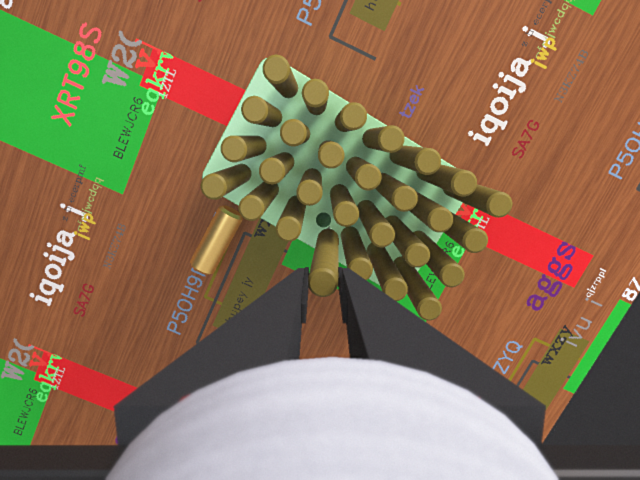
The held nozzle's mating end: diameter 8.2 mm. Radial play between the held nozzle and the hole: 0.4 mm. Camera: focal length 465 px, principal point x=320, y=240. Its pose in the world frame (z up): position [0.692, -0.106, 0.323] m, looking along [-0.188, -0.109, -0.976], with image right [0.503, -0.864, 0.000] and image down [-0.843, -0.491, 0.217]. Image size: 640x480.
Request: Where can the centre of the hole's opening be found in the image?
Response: x=323, y=219
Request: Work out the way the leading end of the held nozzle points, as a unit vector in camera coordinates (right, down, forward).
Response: [0.04, -0.22, 0.97]
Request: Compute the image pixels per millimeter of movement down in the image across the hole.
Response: 1.7
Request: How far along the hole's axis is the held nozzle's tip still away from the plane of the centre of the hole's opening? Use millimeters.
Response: Hard to tell when looking along the axis: probably 0 to 12 mm. A side view would help.
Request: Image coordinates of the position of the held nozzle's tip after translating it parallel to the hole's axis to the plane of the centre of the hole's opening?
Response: x=329, y=225
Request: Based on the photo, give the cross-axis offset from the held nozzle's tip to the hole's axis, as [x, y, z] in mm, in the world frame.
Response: [1.3, 4.7, 0.0]
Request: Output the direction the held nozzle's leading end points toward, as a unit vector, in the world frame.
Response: [0.02, -0.04, -1.00]
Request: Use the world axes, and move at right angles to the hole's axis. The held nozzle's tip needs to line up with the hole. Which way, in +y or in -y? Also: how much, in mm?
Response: +y, 4.7 mm
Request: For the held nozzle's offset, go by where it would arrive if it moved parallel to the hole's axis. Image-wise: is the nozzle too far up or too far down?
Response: Too far down
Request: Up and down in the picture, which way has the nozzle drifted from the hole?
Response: Down
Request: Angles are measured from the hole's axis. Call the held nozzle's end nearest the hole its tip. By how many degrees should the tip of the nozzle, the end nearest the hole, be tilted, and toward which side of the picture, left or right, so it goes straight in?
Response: 2° to the left
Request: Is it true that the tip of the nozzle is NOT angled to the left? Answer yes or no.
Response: yes
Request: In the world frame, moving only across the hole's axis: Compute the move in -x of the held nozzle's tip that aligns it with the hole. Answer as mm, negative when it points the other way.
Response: -1.3
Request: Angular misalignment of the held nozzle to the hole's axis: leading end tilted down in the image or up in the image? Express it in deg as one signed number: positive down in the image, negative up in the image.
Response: 0
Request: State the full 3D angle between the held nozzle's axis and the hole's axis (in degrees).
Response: 2 degrees
